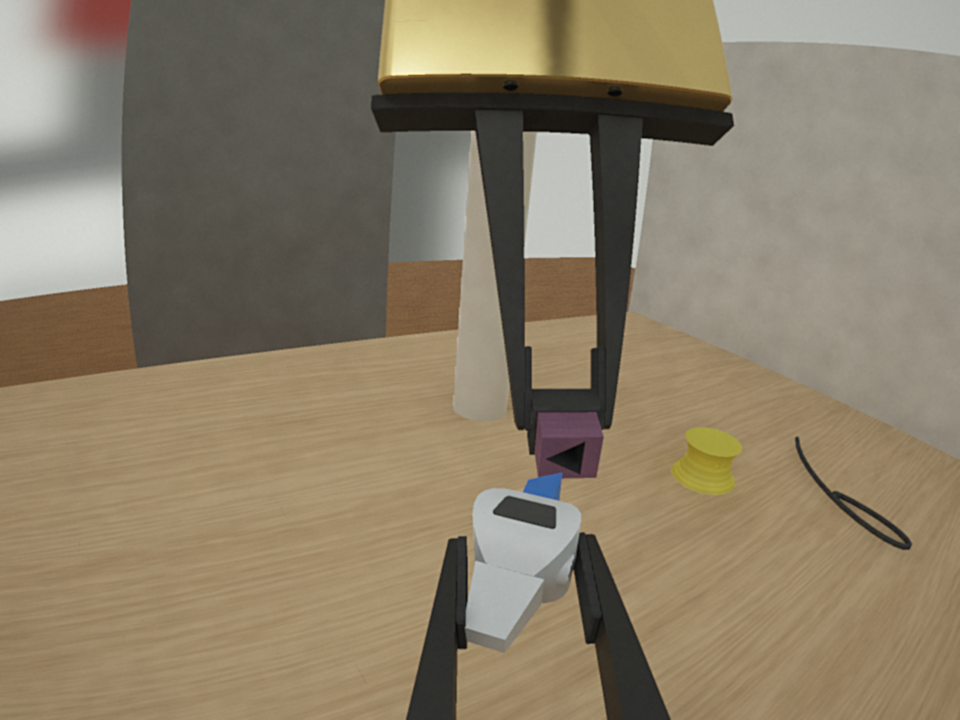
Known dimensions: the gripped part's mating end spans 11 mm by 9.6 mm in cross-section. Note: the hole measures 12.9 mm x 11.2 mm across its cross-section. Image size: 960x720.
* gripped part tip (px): [550, 483]
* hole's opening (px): [570, 458]
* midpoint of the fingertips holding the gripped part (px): [521, 549]
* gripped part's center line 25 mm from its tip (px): [523, 550]
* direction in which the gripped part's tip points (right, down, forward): [0.36, -0.49, 0.79]
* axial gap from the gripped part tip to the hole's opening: 9.7 mm
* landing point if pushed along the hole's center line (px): [546, 461]

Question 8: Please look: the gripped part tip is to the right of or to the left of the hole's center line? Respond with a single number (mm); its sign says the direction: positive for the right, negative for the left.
-6.9

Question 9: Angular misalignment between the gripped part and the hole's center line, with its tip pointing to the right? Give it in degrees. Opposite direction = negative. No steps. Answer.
21

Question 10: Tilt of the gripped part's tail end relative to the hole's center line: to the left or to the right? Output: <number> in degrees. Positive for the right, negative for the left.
-21

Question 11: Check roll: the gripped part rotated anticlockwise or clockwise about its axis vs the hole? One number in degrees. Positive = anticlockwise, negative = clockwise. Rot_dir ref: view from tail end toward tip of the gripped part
1
